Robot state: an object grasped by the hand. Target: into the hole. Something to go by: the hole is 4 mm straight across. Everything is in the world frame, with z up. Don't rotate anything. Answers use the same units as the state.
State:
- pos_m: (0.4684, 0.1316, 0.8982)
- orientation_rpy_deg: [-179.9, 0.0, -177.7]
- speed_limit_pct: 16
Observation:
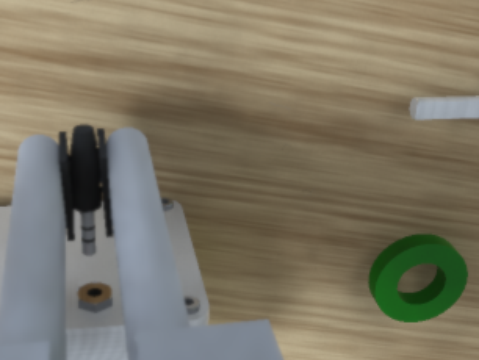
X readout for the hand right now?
0.4684 m
